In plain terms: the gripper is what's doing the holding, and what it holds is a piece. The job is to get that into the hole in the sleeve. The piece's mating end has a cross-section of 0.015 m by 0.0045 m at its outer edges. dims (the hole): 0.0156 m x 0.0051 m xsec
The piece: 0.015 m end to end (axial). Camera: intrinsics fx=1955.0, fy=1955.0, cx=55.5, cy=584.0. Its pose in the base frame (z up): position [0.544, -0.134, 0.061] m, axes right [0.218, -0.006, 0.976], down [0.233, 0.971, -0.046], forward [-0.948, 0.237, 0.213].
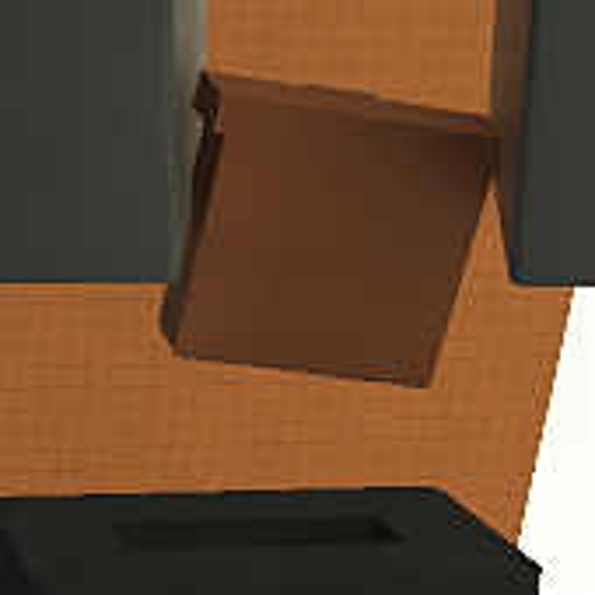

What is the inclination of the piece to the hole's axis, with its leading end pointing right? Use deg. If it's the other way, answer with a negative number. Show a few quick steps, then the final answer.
Leading end at (292,359)
10 mm back along its center line: (337,188)
If it were straight, that would be at (304,179)
The difference has a component of 33.4 px right
At about 18.54 px/mm, that's 33.4 / 18.54 = 1.8 mm
Its rear end leans asin(1.8 / 10) = 10° that way, so its leading end points left
Answer: -10

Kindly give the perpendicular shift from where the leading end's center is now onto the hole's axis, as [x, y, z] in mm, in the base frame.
[4.8, 0.4, -3.2]

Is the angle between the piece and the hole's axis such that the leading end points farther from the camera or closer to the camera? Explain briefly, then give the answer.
If it were straight, the piece would be seen about 78° from end-on
It's seen about 71° from end-on
Its rear end leans 78 - 71 = 7° closer to the camera, so its leading end points farther from the camera
Answer: Farther

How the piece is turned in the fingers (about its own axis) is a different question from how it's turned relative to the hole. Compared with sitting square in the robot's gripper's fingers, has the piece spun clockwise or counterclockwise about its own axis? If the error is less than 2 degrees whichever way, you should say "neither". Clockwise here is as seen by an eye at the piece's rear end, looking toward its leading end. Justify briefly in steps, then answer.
Across its leading end, its midline runs from (164,343) to (416,375)
Square in the fingers, that would run from (162,329) to (422,389)
So it's rolled about 17° counterclockwise
Answer: Counterclockwise

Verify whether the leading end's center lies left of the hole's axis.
No

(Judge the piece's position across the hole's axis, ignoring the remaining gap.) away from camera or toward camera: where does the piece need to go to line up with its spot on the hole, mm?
toward camera, 5.6 mm

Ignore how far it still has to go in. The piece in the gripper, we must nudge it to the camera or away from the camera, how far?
To the camera, 5.6 mm.

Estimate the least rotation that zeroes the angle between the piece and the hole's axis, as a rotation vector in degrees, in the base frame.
[7, 1, -10]
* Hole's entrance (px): (255,532)
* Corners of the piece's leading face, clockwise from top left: (156,328), (404,360), (428,391), (172,358)
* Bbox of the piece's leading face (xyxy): [156, 328, 428, 391]
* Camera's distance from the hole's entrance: 10.8 cm
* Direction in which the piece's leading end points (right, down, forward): [-0.19, 0.87, 0.45]
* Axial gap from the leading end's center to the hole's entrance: 8.6 mm
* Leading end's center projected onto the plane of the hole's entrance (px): (282,506)
